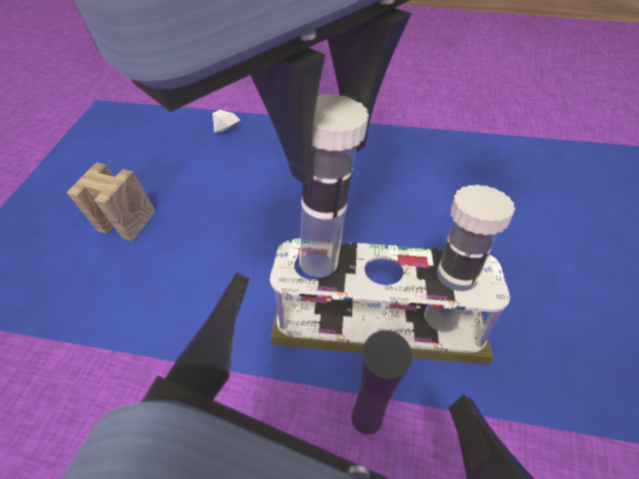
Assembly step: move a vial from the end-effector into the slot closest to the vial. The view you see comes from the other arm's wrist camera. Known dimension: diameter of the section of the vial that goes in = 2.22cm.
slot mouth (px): [313, 264]
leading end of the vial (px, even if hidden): [318, 262]
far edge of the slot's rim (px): [312, 251]
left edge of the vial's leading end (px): [301, 262]
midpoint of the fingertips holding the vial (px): [329, 161]
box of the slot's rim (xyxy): [293, 251, 332, 279]
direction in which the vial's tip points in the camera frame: [-0.06, 0.66, 0.75]
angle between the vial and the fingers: 8.0°
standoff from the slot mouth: 4.5 mm
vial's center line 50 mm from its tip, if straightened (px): [316, 194]
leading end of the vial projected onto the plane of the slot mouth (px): [318, 268]

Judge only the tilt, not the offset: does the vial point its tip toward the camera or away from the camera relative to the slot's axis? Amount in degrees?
away, 4.8°

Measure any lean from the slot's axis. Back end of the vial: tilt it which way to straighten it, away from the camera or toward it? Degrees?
Away from the camera, 4.8°

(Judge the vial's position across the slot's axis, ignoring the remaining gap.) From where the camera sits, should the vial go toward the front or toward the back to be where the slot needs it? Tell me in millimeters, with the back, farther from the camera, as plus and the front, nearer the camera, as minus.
+2.7 mm
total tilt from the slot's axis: 6.3°
